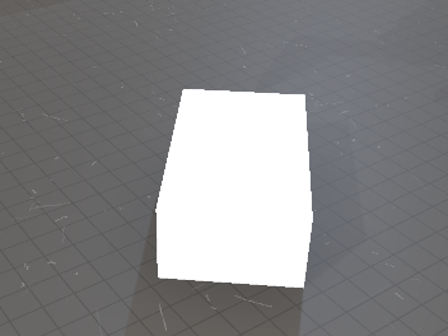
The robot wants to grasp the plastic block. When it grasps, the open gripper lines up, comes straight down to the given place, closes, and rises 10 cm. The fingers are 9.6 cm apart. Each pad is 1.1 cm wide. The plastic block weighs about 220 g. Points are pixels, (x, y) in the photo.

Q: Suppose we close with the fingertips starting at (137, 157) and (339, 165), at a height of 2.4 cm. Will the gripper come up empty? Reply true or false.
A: false
